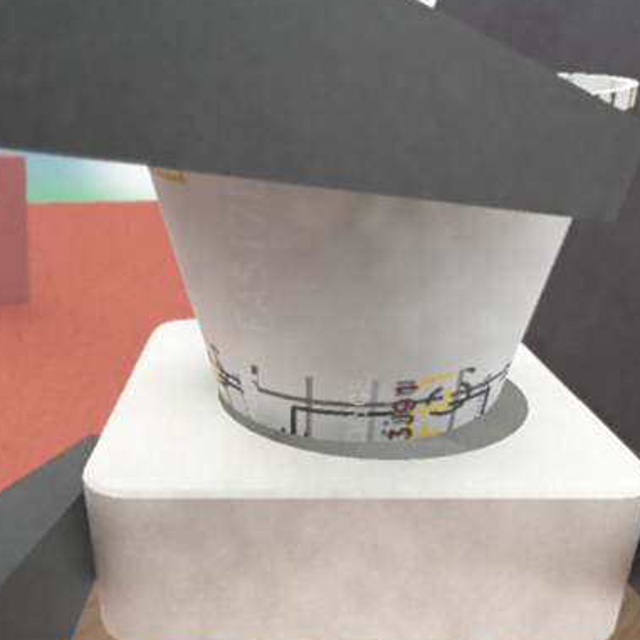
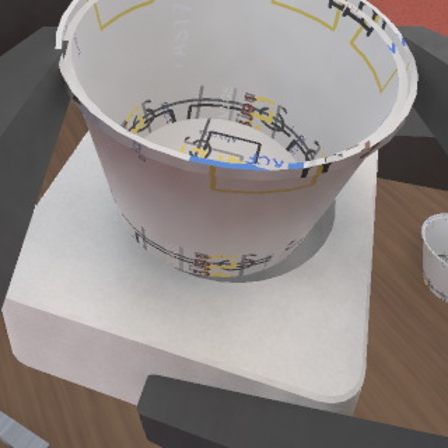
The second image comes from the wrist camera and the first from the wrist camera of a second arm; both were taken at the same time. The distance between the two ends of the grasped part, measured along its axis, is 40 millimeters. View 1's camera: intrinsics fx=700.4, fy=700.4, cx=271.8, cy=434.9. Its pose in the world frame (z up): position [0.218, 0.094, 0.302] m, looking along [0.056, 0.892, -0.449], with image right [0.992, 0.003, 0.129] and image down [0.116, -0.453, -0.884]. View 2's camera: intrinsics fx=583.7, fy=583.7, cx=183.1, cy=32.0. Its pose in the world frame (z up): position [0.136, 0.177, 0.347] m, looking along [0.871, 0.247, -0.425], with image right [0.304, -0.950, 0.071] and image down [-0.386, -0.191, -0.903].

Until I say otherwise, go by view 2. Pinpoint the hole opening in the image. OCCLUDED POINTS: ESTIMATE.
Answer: [228, 189]
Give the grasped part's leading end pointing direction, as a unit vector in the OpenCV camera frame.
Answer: [-0.06, 0.82, 0.57]
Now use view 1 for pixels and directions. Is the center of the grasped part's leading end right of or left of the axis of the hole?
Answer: left
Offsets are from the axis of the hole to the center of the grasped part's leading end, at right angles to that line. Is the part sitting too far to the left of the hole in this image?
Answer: Yes
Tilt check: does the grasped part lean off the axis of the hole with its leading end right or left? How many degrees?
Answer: 1 deg right
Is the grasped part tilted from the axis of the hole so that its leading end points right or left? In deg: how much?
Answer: 1 deg right
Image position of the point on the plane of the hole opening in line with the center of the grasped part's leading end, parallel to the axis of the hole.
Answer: [355, 383]
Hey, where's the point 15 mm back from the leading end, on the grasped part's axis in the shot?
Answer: [359, 278]
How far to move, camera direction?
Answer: 2.5 mm toward the camera.
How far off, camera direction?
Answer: 2.5 mm too far from the camera.
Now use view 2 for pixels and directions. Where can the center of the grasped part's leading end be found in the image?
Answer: [214, 186]
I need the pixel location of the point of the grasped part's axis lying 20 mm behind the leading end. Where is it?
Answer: [223, 118]
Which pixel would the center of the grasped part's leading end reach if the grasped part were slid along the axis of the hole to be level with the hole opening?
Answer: [213, 192]
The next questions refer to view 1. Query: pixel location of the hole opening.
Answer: [369, 389]
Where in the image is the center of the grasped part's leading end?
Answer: [356, 372]
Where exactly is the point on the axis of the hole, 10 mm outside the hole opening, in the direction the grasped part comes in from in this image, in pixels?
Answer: [373, 326]
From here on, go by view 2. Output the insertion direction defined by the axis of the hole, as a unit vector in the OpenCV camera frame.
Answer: [-0.01, 0.85, 0.53]
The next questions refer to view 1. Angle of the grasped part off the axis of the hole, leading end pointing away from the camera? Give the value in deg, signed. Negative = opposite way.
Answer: 4
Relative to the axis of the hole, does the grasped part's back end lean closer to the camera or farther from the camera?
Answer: closer
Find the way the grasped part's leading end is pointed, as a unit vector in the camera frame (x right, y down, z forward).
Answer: [0.03, 0.87, 0.49]
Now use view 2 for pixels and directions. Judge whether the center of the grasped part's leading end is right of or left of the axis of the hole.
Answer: left
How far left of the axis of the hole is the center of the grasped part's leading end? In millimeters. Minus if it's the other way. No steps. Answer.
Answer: 3.1
